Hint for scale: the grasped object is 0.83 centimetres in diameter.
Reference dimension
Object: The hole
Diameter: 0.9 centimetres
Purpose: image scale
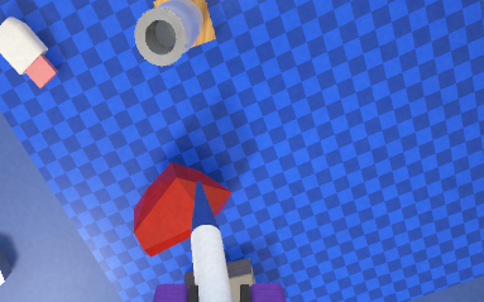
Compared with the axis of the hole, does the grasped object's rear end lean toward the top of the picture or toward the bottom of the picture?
Down

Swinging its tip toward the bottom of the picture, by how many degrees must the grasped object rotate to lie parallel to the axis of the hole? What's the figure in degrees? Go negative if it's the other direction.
11.8

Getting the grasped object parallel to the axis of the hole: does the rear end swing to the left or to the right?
Left

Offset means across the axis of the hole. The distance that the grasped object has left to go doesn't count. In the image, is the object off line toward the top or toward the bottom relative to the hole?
Toward the bottom

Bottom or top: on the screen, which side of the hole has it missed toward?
bottom

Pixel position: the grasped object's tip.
(198, 183)

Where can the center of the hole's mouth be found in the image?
(160, 37)

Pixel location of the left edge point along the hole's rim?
(145, 37)

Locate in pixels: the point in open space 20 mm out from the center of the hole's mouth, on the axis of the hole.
(152, 43)

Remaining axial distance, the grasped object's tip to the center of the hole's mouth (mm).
Hard to tell from nearly end-on: roughly 0 to 17 mm. A look from the side would help.

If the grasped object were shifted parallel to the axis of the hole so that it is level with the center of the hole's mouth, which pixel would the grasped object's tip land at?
(200, 172)

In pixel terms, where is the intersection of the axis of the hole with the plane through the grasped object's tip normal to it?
(155, 40)
